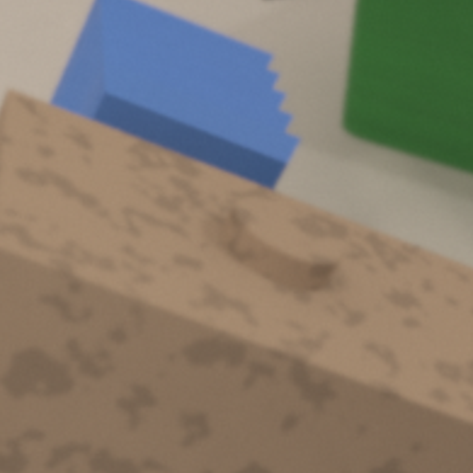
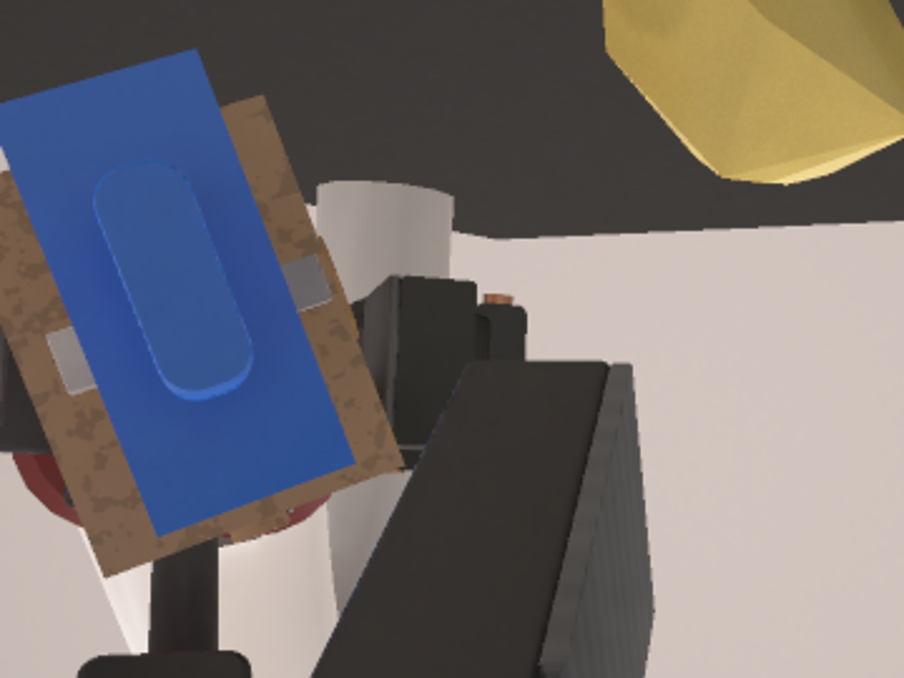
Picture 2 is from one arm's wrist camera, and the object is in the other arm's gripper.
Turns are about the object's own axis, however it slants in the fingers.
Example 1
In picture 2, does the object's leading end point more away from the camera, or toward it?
toward
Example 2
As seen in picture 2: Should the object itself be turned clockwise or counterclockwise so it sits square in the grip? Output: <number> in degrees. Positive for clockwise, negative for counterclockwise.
24
